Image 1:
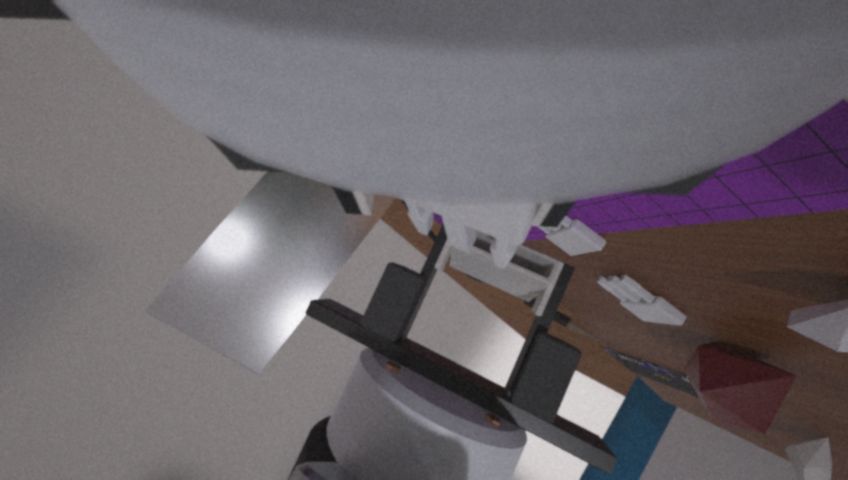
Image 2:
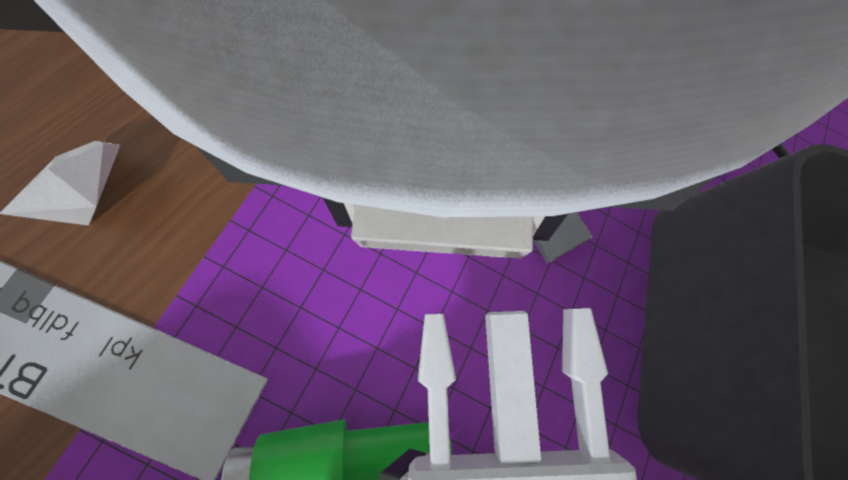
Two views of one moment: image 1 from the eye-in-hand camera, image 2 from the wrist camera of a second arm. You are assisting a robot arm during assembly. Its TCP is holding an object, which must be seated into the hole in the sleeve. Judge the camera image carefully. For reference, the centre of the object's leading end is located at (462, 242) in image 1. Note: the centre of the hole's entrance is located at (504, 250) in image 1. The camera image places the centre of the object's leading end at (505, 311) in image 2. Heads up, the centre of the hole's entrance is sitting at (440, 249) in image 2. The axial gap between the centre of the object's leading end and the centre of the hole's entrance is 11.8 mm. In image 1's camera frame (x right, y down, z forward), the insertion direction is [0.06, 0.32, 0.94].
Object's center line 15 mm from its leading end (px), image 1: (459, 221)
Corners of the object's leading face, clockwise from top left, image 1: (425, 218), (511, 253), (504, 269), (417, 231)
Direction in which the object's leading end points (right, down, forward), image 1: [0.16, 0.37, 0.91]
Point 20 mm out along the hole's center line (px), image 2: (433, 349)
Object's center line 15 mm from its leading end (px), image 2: (512, 401)
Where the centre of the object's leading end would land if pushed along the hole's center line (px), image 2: (507, 247)
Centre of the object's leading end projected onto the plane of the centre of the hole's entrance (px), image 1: (461, 253)
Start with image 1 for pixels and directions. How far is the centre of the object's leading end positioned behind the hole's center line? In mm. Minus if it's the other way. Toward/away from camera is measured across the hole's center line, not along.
-6
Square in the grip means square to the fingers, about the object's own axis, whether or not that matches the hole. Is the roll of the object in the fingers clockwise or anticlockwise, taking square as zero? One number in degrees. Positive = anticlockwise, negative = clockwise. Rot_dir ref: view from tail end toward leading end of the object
-23
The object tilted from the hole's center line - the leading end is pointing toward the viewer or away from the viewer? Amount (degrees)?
1° toward
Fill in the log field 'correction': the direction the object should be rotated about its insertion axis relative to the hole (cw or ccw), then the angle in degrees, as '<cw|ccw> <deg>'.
ccw 2
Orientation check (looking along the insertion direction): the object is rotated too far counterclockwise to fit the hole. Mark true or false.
False
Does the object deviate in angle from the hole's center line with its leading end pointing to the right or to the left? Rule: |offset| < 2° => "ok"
Right
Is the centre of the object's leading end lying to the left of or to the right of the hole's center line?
Left
